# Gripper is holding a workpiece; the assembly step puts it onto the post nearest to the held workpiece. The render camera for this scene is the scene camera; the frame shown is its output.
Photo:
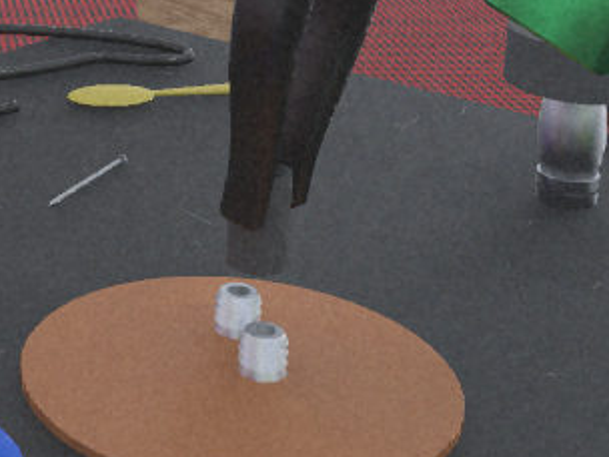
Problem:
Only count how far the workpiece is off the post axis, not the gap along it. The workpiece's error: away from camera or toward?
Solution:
Away from the camera.
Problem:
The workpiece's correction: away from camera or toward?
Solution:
Toward the camera.
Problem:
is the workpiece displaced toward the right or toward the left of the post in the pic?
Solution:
toward the right
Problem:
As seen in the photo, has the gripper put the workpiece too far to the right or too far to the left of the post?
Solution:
It has put it too far to the right.
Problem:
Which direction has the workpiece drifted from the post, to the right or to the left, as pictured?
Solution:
It has drifted to the right.
